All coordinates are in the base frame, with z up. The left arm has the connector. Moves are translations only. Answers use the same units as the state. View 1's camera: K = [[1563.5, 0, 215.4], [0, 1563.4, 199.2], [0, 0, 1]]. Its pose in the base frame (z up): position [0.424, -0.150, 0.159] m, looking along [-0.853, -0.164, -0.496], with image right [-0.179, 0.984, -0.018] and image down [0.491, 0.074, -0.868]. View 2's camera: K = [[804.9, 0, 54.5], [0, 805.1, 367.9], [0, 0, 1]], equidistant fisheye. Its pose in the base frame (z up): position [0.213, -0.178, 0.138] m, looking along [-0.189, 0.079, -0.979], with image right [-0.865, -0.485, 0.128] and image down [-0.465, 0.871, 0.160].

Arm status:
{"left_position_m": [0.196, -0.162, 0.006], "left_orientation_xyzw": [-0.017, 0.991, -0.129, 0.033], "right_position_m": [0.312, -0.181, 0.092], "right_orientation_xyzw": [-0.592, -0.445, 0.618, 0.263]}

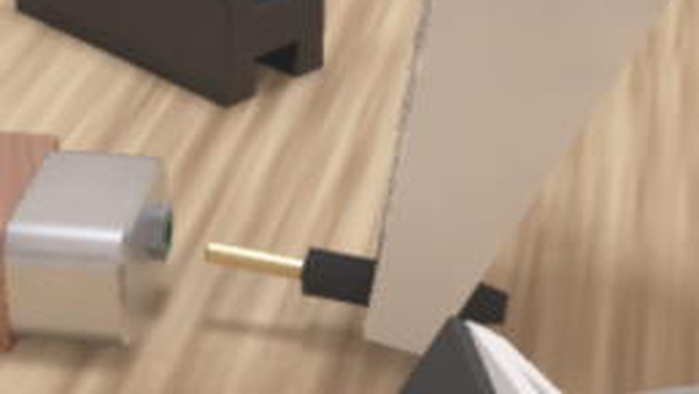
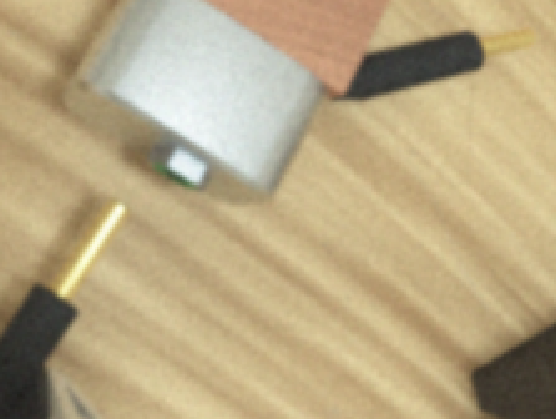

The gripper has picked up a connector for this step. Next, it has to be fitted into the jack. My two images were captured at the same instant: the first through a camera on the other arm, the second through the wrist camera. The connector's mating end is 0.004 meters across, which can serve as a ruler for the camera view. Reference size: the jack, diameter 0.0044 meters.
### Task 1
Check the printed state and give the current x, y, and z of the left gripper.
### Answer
[0.196, -0.162, 0.006]

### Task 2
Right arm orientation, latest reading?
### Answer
[-0.592, -0.445, 0.618, 0.263]
